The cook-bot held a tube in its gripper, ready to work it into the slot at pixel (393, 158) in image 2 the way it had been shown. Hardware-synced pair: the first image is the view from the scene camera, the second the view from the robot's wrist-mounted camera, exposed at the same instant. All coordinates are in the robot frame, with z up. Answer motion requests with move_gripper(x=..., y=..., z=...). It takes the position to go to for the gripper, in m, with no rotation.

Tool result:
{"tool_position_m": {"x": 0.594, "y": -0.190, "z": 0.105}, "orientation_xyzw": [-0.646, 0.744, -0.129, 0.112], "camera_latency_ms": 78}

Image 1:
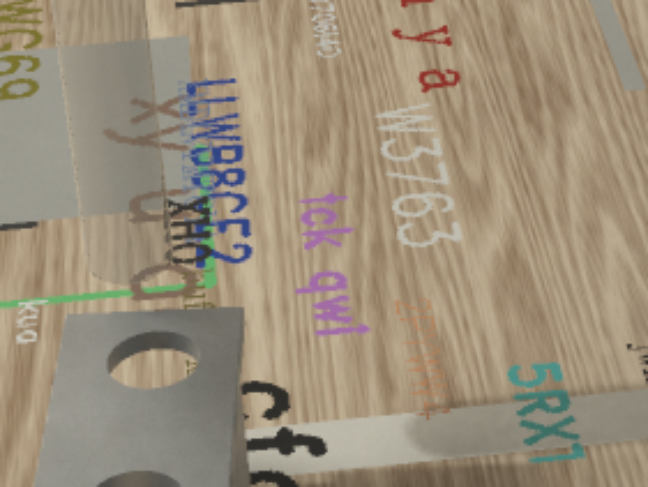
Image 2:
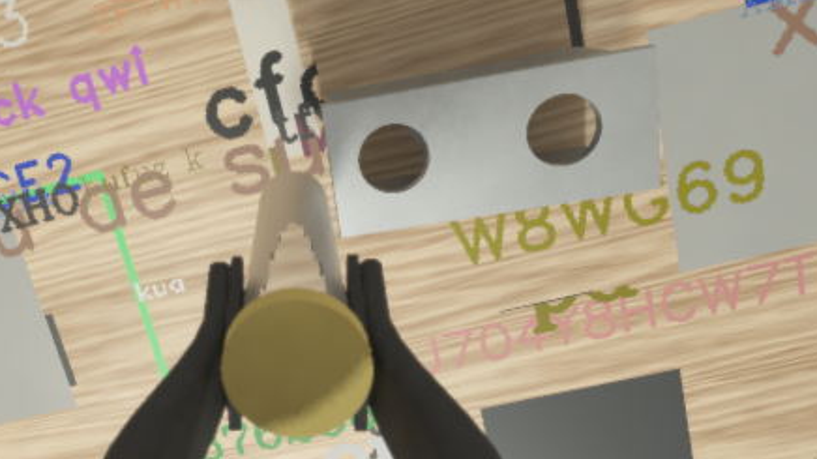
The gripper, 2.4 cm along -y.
move_gripper(x=0.594, y=-0.214, z=0.105)
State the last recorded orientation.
[-0.646, 0.744, -0.129, 0.112]
